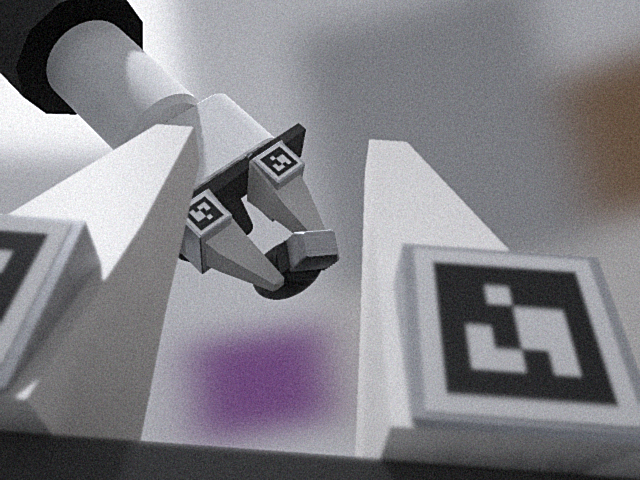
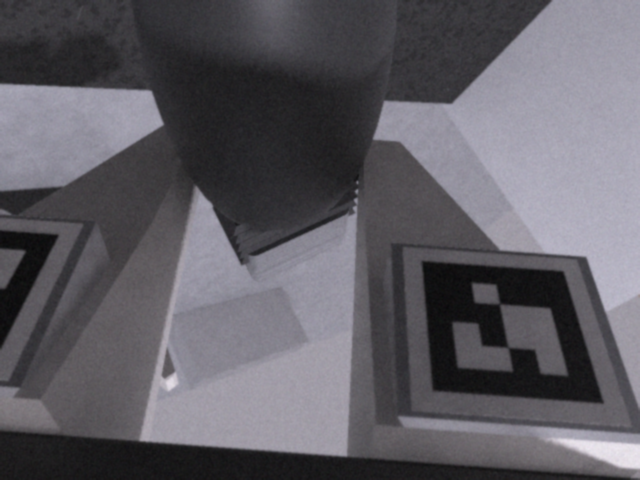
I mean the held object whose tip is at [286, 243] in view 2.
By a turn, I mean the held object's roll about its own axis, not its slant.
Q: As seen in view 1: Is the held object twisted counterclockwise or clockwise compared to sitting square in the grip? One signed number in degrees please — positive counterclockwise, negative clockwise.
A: -32
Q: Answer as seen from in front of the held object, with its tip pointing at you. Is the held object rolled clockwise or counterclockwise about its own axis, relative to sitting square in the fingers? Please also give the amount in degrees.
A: 32 degrees clockwise
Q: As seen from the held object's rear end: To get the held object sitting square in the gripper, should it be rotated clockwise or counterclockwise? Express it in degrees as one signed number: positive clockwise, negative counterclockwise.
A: 32
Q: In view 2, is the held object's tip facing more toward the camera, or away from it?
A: Away
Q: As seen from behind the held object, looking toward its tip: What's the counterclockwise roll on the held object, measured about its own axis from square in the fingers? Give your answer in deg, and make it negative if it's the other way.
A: 32
